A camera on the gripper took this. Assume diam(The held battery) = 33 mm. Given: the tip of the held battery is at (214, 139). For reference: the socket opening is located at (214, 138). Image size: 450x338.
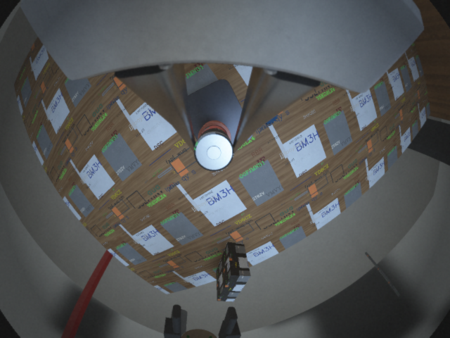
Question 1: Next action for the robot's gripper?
It's lined up and straight, so guide it straight in.

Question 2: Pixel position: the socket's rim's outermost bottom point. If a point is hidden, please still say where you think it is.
(214, 151)

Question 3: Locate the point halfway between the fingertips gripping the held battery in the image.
(213, 151)

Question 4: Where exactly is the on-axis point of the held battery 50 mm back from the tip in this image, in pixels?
(214, 149)

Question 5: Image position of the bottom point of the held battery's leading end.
(214, 153)

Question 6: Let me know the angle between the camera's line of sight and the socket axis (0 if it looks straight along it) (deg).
9 deg

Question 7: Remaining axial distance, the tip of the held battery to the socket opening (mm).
Unclear when looking along the axis: roughly 2 to 24 mm. A look from the side would settle it.

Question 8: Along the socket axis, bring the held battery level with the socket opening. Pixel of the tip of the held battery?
(214, 138)
